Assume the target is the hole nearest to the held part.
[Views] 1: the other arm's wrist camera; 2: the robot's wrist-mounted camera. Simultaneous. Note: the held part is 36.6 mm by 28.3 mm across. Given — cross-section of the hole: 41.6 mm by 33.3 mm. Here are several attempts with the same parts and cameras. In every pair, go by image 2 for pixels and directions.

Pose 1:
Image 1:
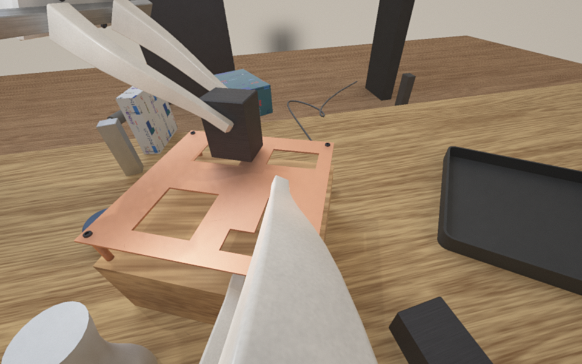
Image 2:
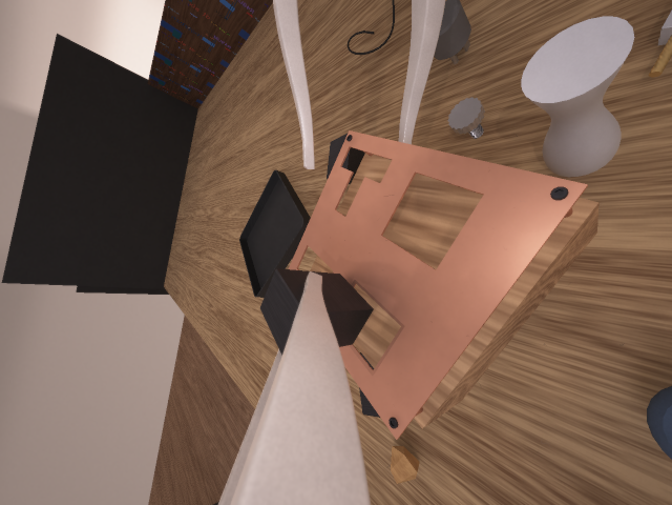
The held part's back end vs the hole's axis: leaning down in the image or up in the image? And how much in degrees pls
down, 1 degree

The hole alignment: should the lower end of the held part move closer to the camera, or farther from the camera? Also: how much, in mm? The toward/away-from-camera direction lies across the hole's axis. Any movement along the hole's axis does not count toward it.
closer, 11 mm

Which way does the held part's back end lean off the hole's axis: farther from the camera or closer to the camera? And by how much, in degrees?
farther, 1 degree

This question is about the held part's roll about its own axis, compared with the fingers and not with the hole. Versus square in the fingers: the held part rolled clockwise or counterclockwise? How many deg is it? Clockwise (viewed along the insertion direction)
clockwise, 2 degrees

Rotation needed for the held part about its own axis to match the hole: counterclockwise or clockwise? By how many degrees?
counterclockwise, 2 degrees

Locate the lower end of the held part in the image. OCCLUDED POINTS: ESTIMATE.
(347, 307)

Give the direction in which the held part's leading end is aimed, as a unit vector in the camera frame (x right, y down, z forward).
[0.74, 0.12, 0.66]

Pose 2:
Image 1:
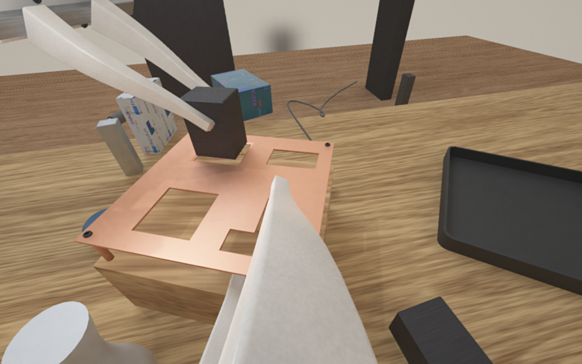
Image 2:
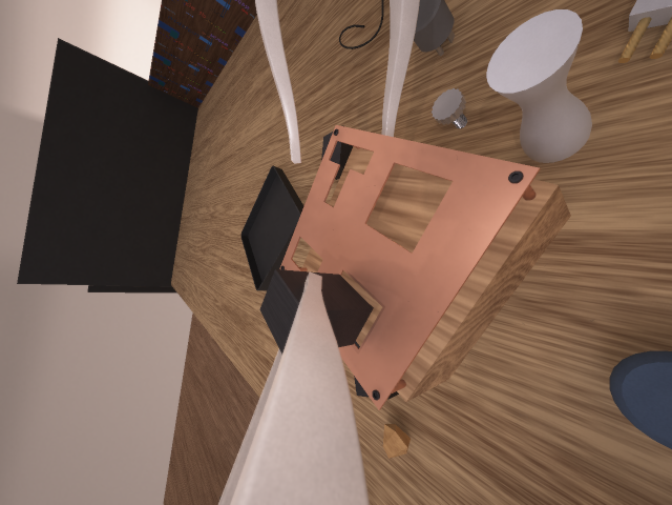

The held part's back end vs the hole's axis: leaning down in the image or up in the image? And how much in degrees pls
0 degrees

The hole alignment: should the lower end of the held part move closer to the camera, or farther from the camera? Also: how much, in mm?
0 mm

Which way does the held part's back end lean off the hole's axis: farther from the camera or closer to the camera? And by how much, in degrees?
0 degrees

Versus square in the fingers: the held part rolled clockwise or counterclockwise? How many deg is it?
0 degrees

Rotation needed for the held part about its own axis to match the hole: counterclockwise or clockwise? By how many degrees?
0 degrees

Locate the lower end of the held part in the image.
(346, 307)

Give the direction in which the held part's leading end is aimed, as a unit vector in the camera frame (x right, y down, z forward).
[0.74, 0.12, 0.66]

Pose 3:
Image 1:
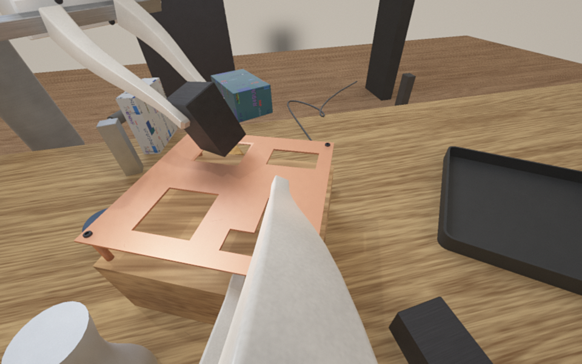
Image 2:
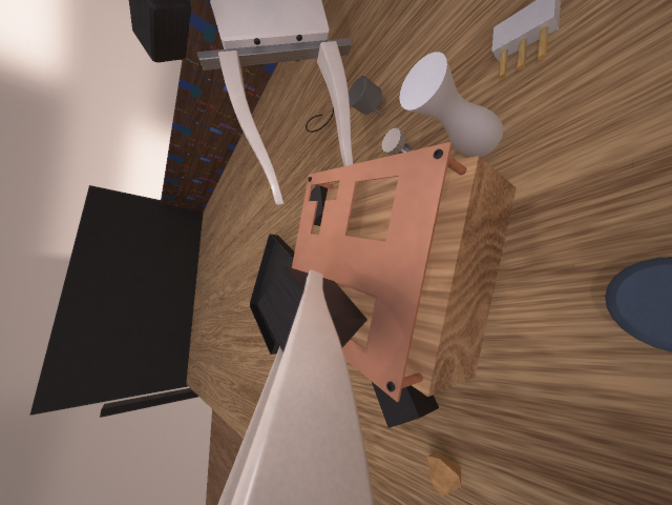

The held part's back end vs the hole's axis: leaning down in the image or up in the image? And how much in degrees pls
up, 5 degrees

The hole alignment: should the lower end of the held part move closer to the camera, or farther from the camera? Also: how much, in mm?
closer, 2 mm

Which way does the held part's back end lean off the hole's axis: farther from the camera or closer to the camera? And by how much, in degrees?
closer, 19 degrees

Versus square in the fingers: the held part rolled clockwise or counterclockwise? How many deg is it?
clockwise, 7 degrees

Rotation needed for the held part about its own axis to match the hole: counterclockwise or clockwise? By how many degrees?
counterclockwise, 25 degrees

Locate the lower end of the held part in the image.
(337, 314)

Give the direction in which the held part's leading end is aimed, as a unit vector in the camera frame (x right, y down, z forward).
[0.55, 0.26, 0.79]
